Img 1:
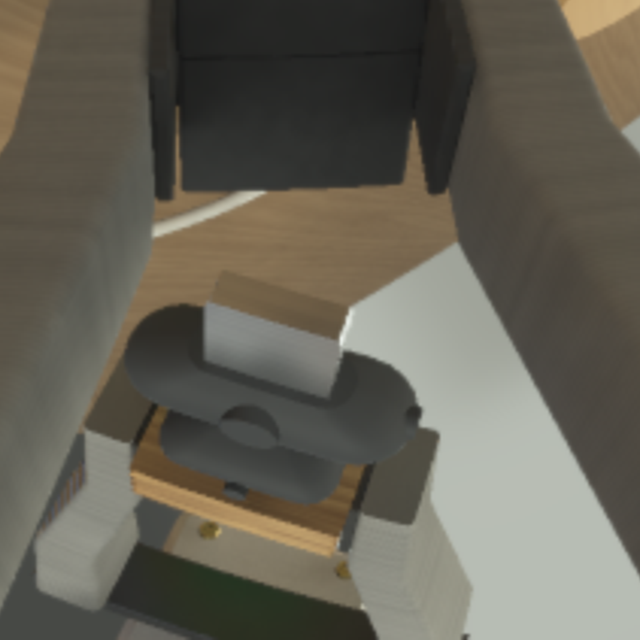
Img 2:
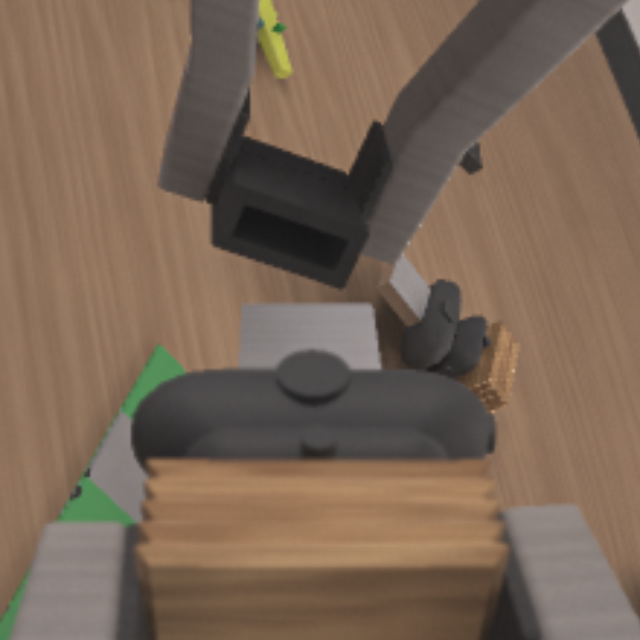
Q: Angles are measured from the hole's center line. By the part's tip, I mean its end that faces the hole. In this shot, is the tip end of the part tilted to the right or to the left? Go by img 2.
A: It's tilted to the right.
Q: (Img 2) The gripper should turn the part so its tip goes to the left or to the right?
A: So the tip goes to the left.
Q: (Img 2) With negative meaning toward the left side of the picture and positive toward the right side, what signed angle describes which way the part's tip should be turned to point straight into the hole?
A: -5°
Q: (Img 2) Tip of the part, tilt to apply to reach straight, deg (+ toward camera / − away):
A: -6°
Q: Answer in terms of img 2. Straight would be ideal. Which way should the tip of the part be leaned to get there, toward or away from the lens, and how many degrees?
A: Away from the lens, 6°
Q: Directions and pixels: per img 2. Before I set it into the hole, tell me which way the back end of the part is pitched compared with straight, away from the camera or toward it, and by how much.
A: Away from the camera by 6°
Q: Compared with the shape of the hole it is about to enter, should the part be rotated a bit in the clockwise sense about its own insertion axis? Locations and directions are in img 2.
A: Yes
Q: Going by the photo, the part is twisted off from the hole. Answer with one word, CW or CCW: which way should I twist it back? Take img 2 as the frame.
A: CW
